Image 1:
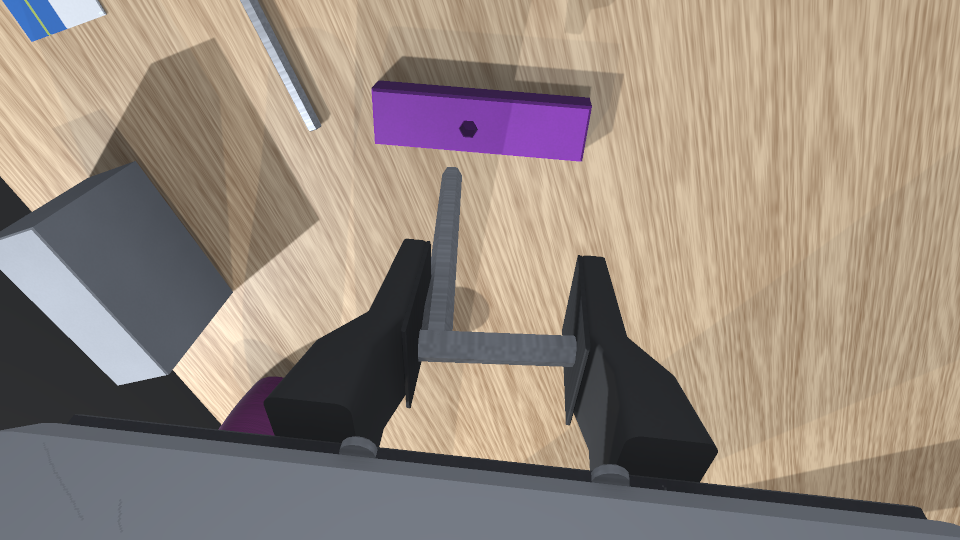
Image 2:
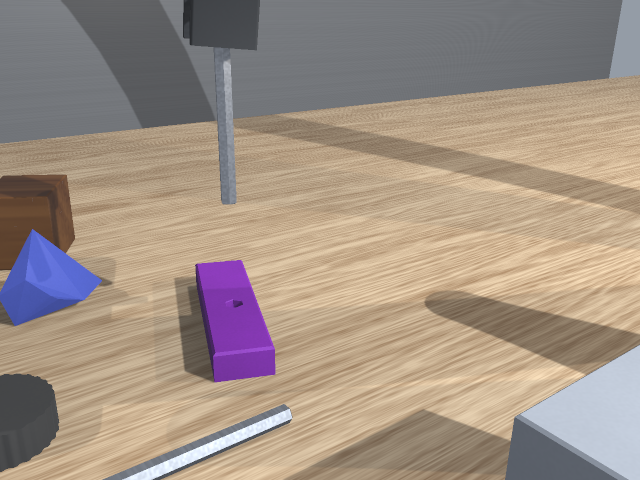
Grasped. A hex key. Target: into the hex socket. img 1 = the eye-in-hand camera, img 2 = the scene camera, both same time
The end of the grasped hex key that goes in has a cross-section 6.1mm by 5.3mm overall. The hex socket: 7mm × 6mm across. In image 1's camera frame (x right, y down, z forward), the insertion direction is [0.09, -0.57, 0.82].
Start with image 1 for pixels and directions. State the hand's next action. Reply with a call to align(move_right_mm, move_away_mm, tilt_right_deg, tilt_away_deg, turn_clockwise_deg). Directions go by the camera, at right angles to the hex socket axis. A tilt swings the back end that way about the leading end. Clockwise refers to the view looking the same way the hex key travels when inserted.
align(0.8, 0.4, -5, 1, 0)
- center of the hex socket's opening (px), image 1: (468,129)
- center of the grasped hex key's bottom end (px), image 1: (452,174)
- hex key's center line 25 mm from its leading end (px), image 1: (448,214)
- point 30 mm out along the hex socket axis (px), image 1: (458,161)
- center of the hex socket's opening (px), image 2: (234,303)
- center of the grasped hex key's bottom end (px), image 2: (229,203)
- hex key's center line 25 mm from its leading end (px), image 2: (225,135)
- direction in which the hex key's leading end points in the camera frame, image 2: [0.01, 0.96, 0.28]
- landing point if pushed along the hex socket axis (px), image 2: (232,304)
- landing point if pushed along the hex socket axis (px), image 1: (466,127)
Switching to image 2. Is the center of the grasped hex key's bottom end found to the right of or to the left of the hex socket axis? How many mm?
0.5 mm left
